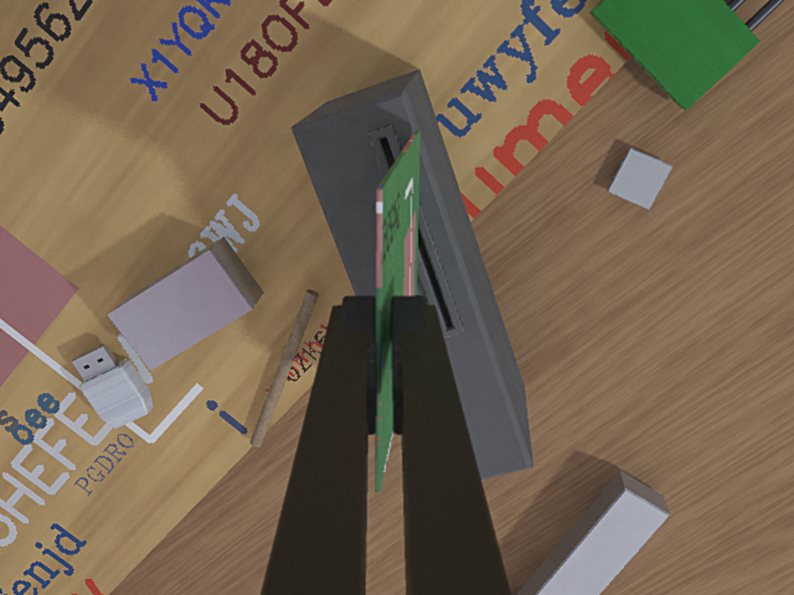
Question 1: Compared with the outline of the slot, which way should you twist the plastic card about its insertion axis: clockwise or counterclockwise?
Twist it counterclockwise.
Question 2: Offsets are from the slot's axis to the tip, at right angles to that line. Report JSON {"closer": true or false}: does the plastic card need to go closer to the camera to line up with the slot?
{"closer": false}
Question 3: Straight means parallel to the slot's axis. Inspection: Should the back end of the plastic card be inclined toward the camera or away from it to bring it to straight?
The back end should be inclined 2° away from the camera.
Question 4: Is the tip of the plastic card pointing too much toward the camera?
No
